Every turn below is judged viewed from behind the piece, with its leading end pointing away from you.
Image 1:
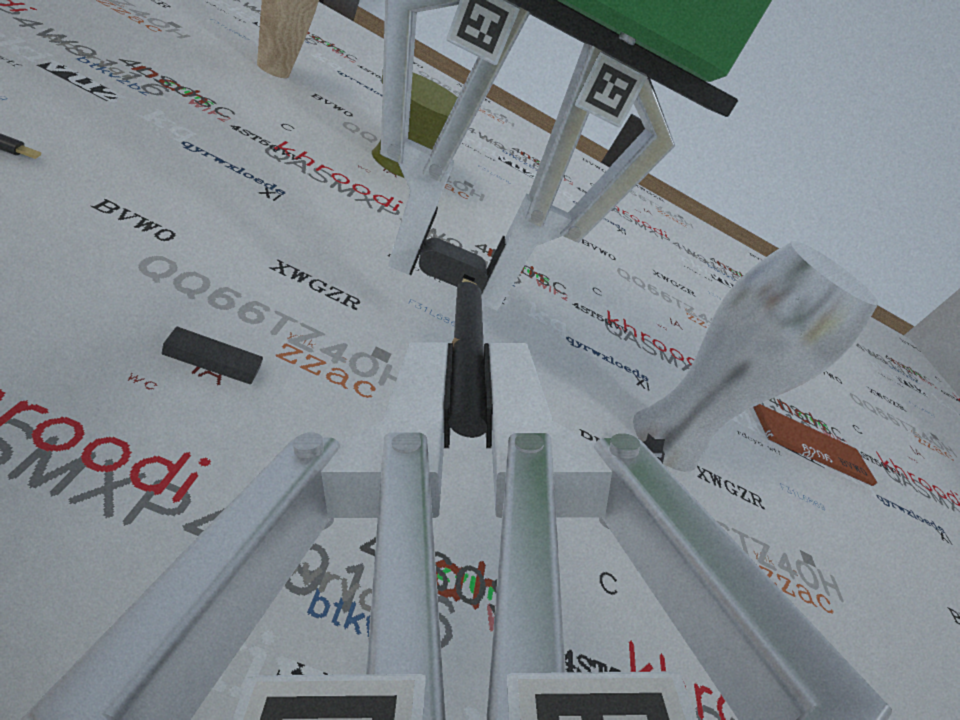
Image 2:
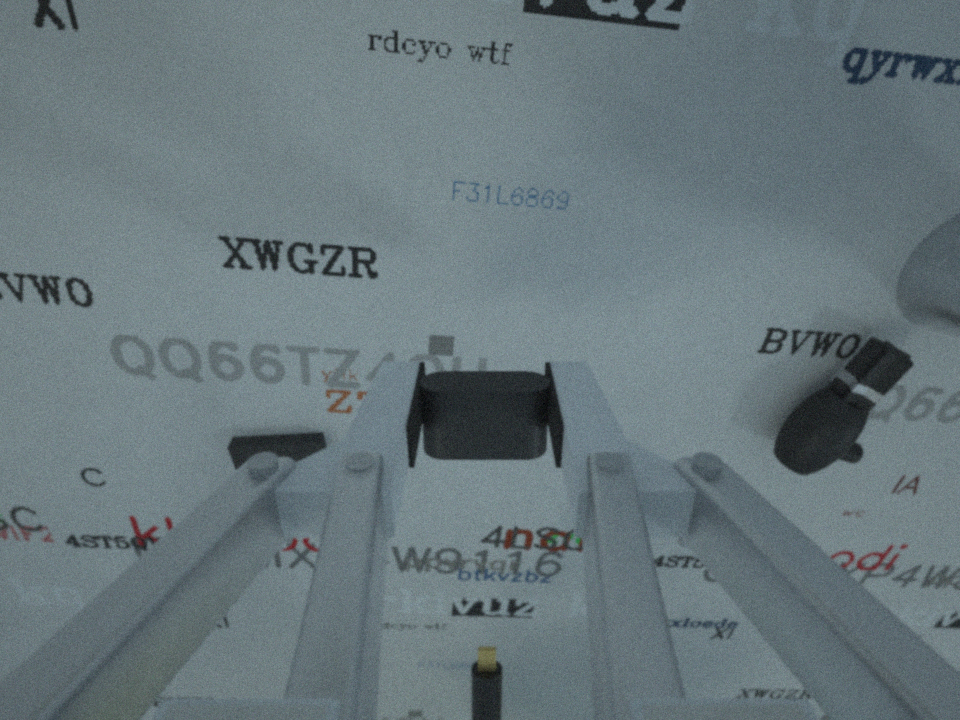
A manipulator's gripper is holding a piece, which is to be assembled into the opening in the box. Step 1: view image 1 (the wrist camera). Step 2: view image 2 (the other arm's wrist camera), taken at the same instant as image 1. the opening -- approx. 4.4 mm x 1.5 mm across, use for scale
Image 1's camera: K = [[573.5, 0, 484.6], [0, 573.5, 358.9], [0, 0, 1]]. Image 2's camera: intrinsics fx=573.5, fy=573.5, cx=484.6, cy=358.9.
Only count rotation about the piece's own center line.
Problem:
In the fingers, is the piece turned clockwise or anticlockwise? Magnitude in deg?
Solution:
clockwise, 23.0 degrees
